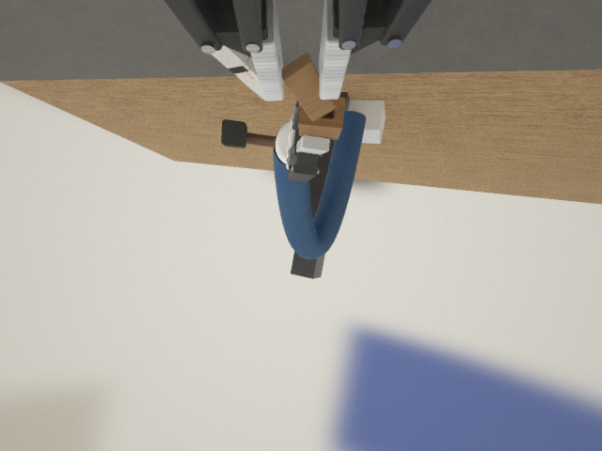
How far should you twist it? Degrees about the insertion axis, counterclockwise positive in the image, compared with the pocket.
-29
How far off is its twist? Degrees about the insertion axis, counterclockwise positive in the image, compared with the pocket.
+29
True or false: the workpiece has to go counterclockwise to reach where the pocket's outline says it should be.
False.
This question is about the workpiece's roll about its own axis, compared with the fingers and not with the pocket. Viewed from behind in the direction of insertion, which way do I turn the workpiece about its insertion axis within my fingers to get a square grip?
Clockwise
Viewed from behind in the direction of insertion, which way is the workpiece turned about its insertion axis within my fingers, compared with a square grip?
Anticlockwise
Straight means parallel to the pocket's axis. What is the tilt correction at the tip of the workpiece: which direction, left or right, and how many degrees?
Left, 19°
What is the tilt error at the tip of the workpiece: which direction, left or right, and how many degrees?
Right, 19°
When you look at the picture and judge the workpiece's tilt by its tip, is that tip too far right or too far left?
The tip is too far right.
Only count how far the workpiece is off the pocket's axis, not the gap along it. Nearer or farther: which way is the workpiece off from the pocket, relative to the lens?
Nearer
